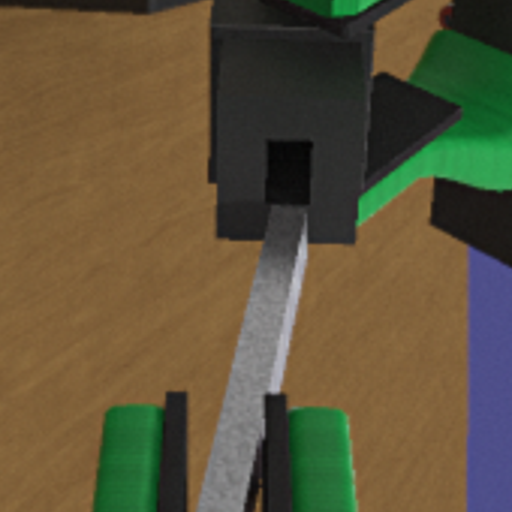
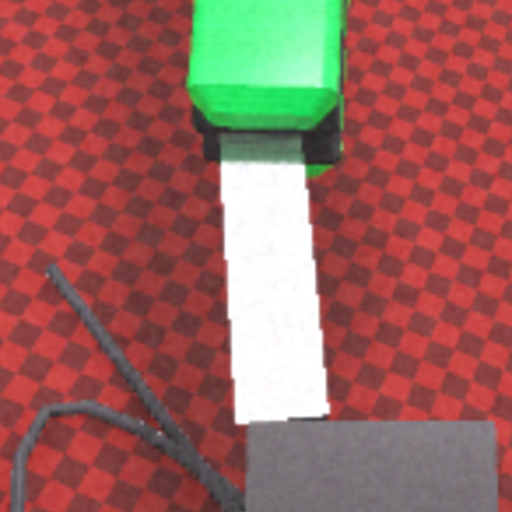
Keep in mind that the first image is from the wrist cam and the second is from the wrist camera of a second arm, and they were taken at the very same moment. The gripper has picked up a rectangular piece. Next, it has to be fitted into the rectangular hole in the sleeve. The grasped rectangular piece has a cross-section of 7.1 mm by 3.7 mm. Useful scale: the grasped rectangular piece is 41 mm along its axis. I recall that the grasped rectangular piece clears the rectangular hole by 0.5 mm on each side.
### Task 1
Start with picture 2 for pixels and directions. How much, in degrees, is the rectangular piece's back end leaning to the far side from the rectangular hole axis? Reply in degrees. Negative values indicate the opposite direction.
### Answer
9
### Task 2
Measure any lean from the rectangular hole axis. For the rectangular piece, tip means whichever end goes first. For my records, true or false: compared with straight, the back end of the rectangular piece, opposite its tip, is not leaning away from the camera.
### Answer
False
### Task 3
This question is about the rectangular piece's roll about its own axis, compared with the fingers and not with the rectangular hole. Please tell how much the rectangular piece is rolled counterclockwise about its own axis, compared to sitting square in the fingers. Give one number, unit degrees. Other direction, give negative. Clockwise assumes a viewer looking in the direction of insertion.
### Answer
2
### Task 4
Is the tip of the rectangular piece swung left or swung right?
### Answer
It's swung right.
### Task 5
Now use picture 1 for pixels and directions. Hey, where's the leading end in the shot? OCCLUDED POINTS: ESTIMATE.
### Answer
(289, 231)
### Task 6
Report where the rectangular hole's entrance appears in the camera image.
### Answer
(288, 172)
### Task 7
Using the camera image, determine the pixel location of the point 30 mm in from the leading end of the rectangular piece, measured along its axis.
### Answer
(231, 490)
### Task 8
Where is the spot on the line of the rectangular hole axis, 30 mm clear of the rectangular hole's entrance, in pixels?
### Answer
(286, 400)
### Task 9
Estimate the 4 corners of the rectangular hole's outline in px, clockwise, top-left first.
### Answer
(266, 139), (312, 140), (309, 204), (264, 203)
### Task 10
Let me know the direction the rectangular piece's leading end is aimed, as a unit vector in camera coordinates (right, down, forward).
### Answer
[0.20, -0.53, 0.82]
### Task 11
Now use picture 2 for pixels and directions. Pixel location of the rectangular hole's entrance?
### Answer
(371, 438)
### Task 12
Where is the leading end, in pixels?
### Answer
(283, 426)
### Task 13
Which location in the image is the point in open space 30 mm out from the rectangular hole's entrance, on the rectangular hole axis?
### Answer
(371, 87)
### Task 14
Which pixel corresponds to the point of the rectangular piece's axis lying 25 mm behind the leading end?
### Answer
(261, 151)
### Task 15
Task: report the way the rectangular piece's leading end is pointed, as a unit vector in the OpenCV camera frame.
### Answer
[0.11, 0.81, -0.57]
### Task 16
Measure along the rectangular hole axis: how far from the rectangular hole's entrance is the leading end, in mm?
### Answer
0.8 mm
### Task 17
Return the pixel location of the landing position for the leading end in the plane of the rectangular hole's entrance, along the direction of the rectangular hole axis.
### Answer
(283, 437)
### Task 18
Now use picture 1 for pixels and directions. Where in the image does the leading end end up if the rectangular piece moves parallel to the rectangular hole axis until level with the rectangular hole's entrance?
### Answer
(289, 226)
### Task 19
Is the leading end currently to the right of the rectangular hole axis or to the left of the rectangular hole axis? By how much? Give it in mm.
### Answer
Right, 0.2 mm
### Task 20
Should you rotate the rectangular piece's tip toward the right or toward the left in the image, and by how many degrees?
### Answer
Toward the left, 9°
